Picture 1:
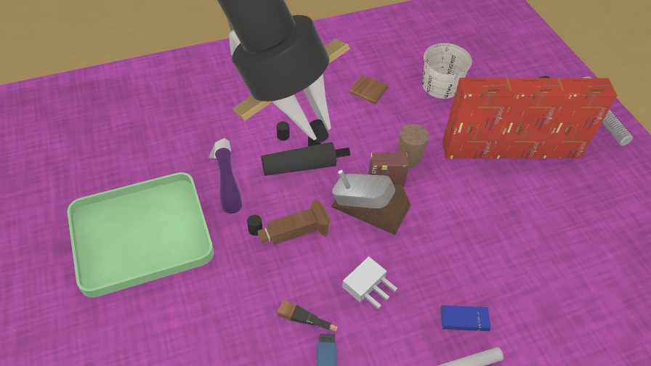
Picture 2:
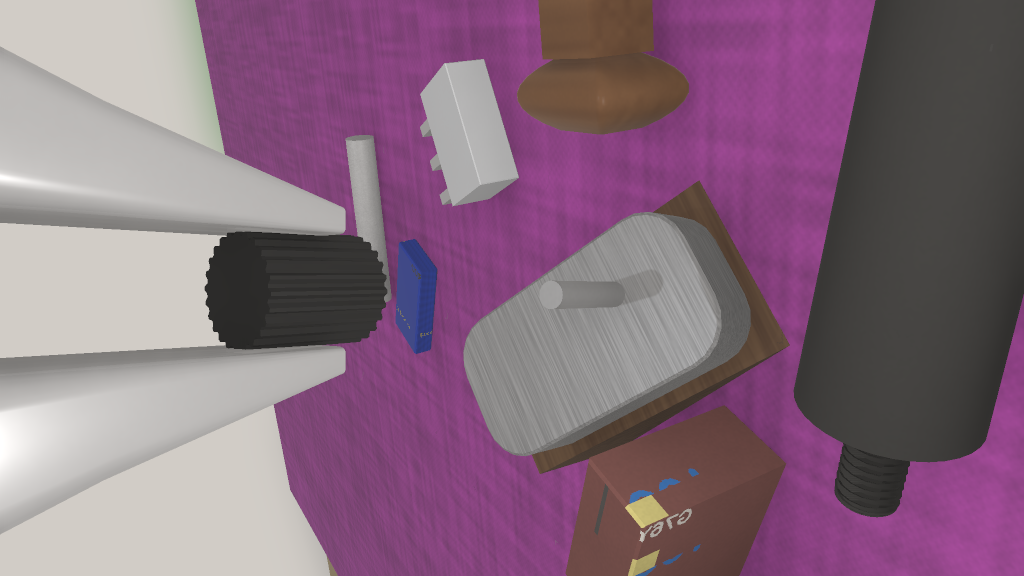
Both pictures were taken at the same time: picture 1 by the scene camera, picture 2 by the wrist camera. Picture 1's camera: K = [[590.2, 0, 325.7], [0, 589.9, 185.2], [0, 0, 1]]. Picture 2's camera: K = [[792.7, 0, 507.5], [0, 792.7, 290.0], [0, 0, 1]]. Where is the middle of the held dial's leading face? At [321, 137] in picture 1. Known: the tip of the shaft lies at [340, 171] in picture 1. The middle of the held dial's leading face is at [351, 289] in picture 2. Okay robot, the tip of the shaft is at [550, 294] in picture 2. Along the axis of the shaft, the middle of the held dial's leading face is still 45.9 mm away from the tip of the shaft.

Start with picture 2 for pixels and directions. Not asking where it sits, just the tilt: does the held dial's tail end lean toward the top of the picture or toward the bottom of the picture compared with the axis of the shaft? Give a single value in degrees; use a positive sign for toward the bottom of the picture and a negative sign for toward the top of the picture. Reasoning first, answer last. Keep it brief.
Leading end at [351, 289]
10 mm back along its center line: [288, 290]
If it were straight, that would be at [290, 288]
The difference has a component of 1.2 px toward the bottom of the picture
At about 7.94 px/mm, that's 1.2 / 7.94 = 0.2 mm
Its tail end leans asin(0.2 / 10) = 1° that way, so its leading end points toward the top of the picture
So: +1
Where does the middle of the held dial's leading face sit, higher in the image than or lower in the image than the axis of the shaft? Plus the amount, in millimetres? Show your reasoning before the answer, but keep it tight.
Leading end at [351, 289], shaft at [550, 294]
Gap along the axis ≈ 45.9 mm
Pushed straight on, it lands at [548, 289]
Its miss has a component of 5.6 px toward the top of the picture
Scale that way ≈ 5.53 px/mm
Offset = 5.6 / 5.53 = 1.0 mm
So: 1.0 mm higher
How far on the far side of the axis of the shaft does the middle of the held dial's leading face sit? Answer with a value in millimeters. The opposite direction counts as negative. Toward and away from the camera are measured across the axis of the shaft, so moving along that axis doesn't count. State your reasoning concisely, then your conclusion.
Picture 2: leading end at [351, 289], shaft at [550, 294]
Picture 1: leading end at [321, 137], shaft at [340, 171]
Let g be the gap along the axis, d the offset away from picture 2's camera, and s the offset downward in picture 2
s ≈ -1.0 mm
In picture 2 it looks 27.0 mm out along the axis: 0.58 g + 0.82 d = 27.0
In picture 1 it looks 37.3 mm out along the axis: 0.82 g - 0.55 d + 0.15 s = 37.3
Solving: g = 46.0 mm, d = 0.4 mm
So: +0.4
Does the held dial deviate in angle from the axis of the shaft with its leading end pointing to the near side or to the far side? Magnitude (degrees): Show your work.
If it were straight, the held dial would be seen about 50° from end-on
It's seen about 51° from end-on
Its tail end leans 51 - 50 = 1° to the far side, so its leading end points to the near side
So: 1° to the near side
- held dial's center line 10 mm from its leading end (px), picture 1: [318, 129]
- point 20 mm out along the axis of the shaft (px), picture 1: [332, 157]
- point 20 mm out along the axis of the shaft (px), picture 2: [479, 295]
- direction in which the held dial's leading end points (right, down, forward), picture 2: [0.65, -0.02, 0.76]
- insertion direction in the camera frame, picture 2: [0.62, 0.00, 0.78]
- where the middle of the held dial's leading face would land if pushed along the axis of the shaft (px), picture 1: [339, 172]
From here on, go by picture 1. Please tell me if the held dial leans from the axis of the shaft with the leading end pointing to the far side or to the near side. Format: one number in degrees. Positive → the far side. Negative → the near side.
+2
